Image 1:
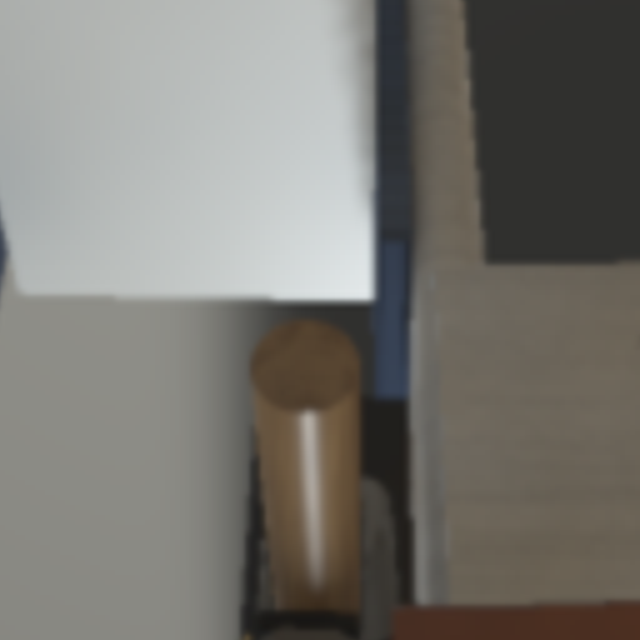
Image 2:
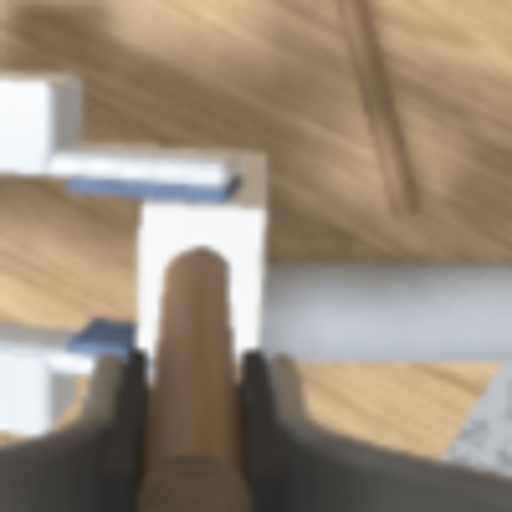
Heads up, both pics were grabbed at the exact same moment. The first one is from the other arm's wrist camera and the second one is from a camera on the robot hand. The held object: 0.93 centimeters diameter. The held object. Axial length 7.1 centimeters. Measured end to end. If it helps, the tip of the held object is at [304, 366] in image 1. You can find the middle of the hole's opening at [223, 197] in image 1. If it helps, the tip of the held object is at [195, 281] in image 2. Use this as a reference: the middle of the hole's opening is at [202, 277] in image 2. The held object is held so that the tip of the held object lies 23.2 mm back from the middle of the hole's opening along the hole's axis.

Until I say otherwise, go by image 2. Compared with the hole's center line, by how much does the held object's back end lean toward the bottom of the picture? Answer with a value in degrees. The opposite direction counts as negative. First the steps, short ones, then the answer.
Tip at [195, 281]
50 mm back along its center line: [194, 414]
If it were straight, that would be at [167, 413]
The difference has a component of 0.2 px toward the bottom of the picture
At about 9.51 px/mm, that's 0.2 / 9.51 = 0.0 mm
Its back end leans asin(0.0 / 50) = 0° that way
So: 0
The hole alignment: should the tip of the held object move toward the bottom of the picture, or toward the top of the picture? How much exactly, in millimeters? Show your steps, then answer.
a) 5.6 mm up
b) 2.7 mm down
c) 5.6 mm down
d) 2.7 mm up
Tip at [195, 281], hole at [202, 277]
Gap along the axis ≈ 23.2 mm
Pushed straight in, it lands at [203, 242]
Its miss has a component of 34.9 px toward the top of the picture
Scale that way ≈ 6.24 px/mm
Offset = 34.9 / 6.24 = 5.6 mm
So: c
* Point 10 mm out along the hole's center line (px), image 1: [230, 275]
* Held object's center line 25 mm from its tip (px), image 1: [311, 492]
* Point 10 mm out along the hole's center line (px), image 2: [198, 294]
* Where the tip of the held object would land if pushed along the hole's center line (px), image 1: [298, 197]
